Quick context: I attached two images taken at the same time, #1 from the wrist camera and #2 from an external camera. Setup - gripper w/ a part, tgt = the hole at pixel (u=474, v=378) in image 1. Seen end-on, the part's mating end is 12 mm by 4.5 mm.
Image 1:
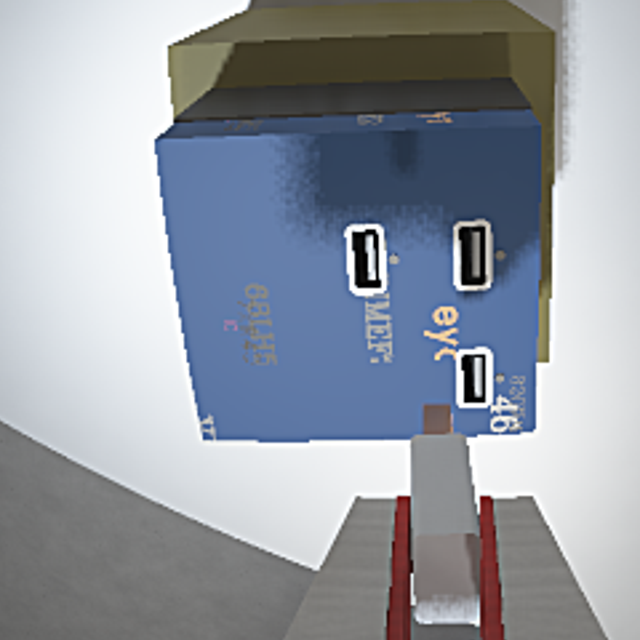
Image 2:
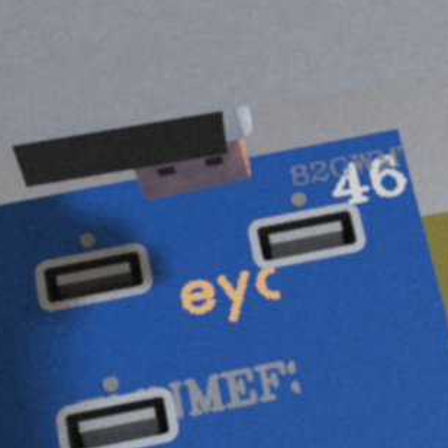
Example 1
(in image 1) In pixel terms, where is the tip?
(436, 435)

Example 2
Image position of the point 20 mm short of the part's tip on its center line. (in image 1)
(441, 506)

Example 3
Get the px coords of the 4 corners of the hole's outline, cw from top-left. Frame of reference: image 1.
(461, 353), (486, 352), (486, 402), (462, 404)

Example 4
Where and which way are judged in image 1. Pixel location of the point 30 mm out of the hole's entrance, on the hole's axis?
(487, 465)

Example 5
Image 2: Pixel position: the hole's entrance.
(306, 235)

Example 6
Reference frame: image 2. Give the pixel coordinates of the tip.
(196, 172)

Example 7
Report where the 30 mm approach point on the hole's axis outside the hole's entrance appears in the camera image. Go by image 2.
(297, 119)

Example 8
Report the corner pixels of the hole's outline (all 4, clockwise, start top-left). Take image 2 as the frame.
(255, 227), (349, 209), (357, 243), (263, 262)

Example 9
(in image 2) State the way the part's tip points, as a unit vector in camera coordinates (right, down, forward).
[0.11, 0.47, 0.88]

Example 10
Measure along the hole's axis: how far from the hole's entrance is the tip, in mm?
38.0 mm

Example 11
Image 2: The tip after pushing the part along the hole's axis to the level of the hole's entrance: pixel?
(221, 315)

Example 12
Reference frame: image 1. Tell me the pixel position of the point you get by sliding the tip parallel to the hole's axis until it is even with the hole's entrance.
(429, 326)

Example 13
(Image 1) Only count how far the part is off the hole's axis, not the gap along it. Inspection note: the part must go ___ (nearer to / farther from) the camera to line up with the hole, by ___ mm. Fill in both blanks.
Farther from, 13.7 mm

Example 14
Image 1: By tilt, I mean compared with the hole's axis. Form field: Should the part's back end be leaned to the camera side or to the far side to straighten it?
The back end should be leaned 5° to the far side.

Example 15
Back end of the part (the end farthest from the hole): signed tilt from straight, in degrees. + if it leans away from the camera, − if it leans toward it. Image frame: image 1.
-5°

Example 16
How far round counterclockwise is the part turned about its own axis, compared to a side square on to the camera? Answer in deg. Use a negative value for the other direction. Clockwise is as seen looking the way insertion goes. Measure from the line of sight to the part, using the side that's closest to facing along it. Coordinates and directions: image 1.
-3
